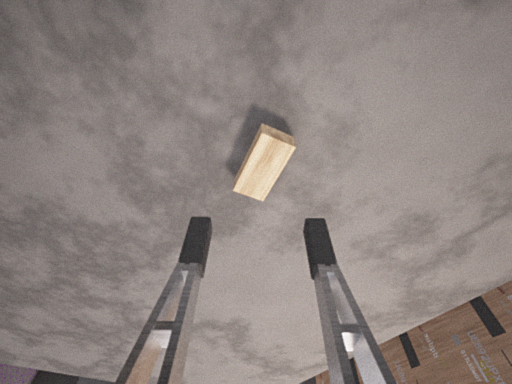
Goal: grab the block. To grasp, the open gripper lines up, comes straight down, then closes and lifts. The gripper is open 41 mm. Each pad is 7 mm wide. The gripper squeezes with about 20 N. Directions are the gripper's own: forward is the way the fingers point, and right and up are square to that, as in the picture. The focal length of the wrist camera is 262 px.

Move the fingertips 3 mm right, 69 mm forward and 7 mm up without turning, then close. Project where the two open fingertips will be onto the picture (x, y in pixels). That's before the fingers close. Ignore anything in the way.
(231, 139) and (295, 139)

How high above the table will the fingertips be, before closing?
14 mm

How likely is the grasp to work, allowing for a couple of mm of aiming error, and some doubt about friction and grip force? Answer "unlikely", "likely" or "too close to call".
unlikely
